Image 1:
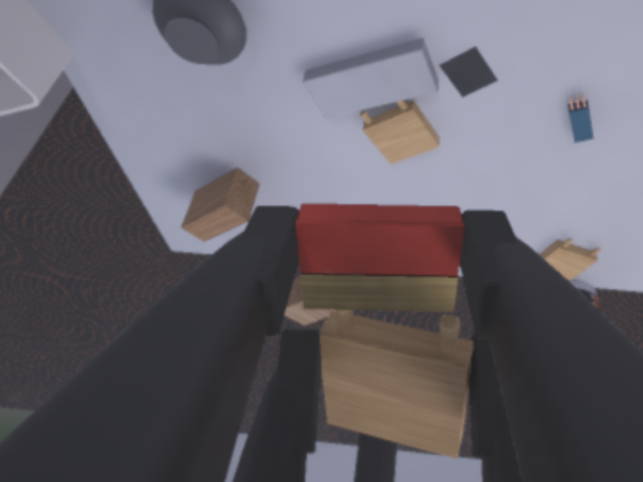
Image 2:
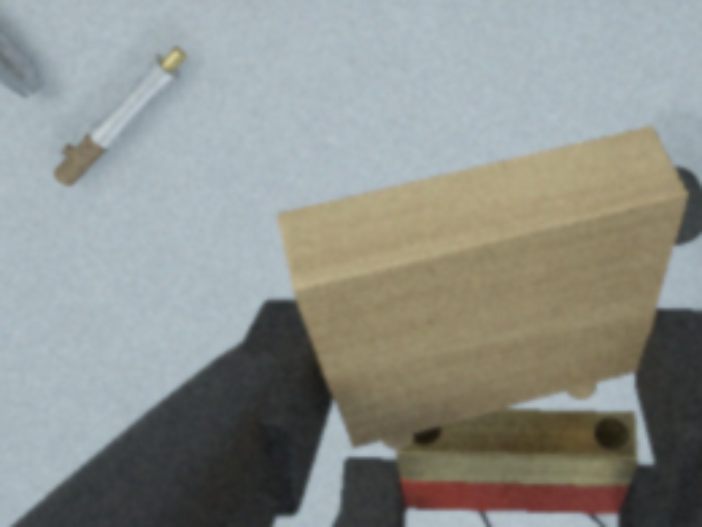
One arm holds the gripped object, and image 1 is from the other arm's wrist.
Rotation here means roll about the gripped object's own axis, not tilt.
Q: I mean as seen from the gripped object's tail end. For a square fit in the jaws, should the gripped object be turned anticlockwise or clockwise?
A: clockwise
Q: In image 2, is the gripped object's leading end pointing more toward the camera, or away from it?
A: away
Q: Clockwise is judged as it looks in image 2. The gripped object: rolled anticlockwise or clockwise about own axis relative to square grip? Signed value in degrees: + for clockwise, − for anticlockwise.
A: -17
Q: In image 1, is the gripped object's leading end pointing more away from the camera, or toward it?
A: toward
